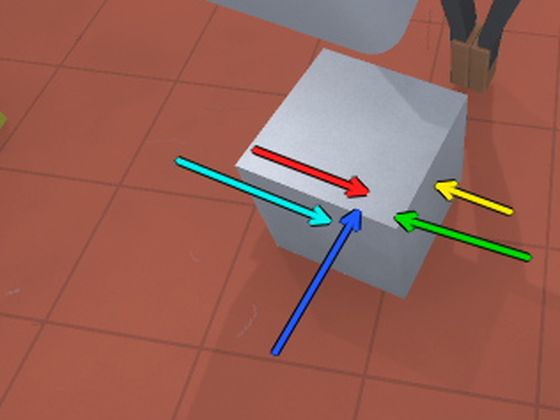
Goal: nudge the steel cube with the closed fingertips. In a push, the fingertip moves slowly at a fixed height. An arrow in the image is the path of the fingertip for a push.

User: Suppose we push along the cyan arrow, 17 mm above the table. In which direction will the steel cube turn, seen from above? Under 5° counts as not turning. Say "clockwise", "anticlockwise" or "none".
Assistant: anticlockwise
